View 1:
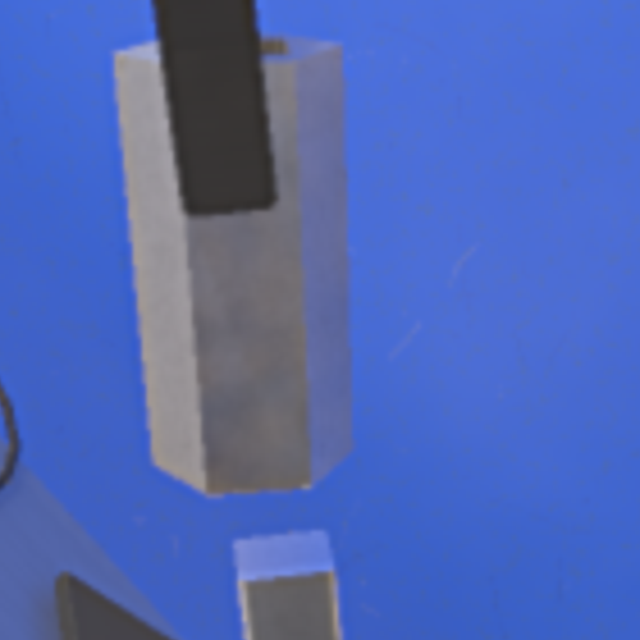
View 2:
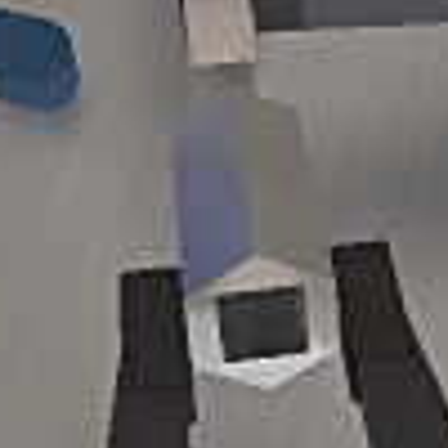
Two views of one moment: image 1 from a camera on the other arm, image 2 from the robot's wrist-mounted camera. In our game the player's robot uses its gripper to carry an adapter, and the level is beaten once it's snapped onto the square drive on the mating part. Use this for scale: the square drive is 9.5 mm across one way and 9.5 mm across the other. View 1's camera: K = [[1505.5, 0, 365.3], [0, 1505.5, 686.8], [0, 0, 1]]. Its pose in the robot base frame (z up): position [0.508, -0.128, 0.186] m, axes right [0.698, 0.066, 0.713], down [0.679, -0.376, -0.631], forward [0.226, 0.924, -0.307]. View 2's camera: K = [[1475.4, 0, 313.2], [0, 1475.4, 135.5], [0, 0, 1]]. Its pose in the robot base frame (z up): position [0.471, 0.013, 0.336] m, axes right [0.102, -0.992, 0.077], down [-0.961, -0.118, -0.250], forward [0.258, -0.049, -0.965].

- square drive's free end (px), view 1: (283,554)
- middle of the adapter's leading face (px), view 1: (254,459)
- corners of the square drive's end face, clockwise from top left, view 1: (233,540), (325,529), (335,569), (238,581)
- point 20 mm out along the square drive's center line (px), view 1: (261,360)
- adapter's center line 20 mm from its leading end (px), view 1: (241,249)
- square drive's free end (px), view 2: (229,91)
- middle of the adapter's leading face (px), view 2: (236,146)
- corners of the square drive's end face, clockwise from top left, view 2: (191,66), (261,58), (266,116), (198,124)
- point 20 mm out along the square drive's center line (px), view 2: (242,179)
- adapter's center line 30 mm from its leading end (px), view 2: (257,287)
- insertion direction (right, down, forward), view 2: [-0.13, -0.57, 0.81]
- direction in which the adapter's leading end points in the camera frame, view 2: [-0.12, -0.53, 0.84]
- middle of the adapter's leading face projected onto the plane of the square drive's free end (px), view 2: (230,102)
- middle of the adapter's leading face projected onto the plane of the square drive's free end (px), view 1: (265,556)
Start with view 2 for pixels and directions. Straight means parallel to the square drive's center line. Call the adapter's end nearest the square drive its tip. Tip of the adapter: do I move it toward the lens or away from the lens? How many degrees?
Toward the lens, 3°
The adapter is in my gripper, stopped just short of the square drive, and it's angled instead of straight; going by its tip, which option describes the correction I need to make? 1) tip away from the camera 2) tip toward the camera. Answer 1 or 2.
2
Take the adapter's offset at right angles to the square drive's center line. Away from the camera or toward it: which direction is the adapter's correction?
Toward the camera.
